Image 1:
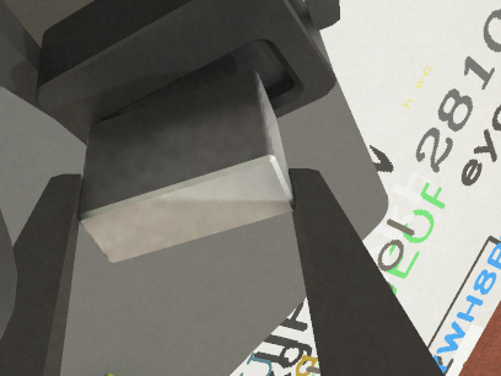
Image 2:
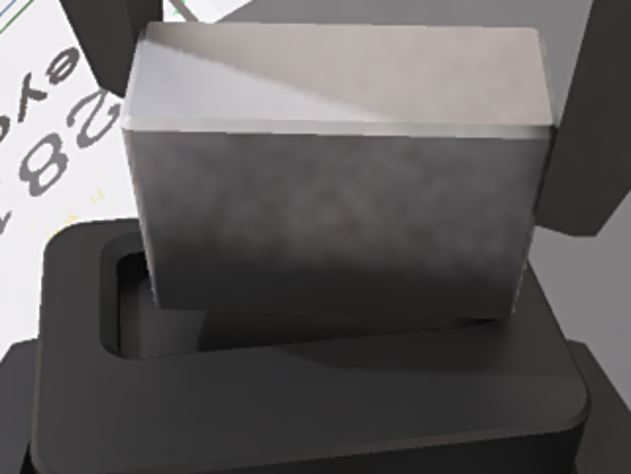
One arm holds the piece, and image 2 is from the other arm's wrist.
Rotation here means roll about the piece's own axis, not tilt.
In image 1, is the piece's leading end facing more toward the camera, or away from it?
away
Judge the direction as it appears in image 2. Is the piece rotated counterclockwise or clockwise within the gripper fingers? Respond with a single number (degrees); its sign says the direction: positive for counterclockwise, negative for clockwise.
+21
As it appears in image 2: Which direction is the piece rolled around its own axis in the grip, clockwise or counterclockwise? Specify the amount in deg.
21° counterclockwise
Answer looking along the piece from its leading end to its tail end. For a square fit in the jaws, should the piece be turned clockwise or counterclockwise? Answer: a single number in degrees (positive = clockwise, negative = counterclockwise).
-21
